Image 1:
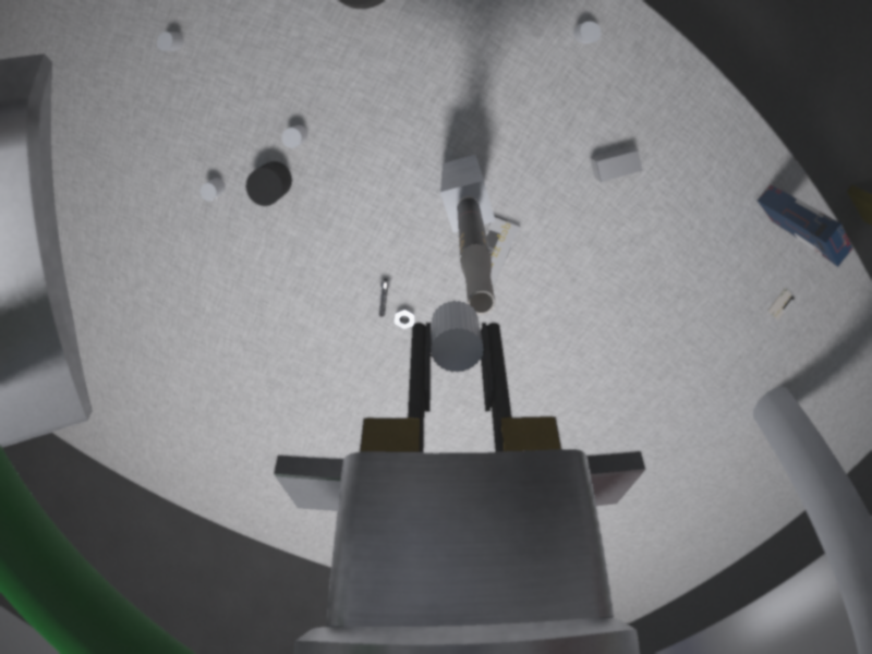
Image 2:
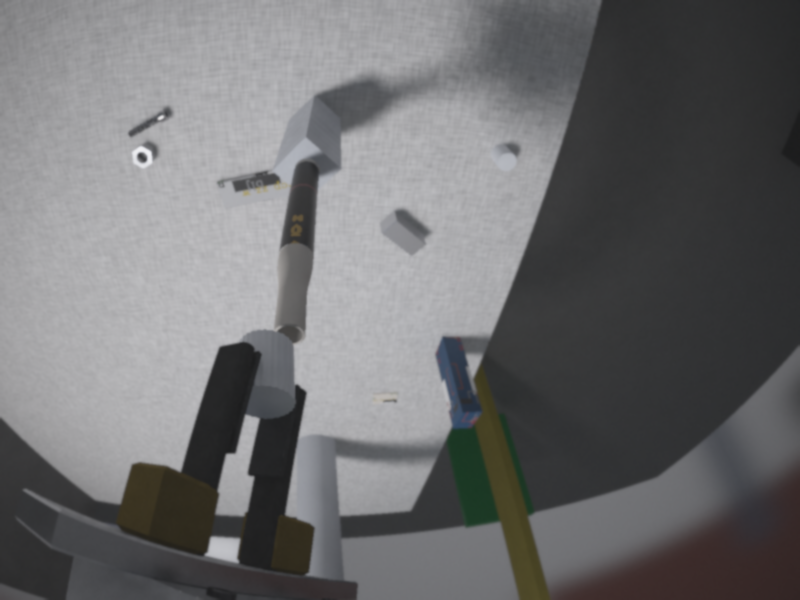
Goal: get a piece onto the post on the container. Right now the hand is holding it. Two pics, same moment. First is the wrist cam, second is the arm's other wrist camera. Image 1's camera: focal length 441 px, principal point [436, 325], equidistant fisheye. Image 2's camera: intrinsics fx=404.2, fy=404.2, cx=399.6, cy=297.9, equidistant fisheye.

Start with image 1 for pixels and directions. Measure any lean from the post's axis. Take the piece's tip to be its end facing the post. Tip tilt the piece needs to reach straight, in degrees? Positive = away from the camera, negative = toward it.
-2°

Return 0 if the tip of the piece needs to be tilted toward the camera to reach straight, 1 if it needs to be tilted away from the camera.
0

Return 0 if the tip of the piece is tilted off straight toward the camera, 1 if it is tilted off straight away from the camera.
1

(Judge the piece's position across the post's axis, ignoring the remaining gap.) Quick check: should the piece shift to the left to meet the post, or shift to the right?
It should shift to the right.

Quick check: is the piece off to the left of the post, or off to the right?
It's off to the left.

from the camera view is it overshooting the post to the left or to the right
to the left
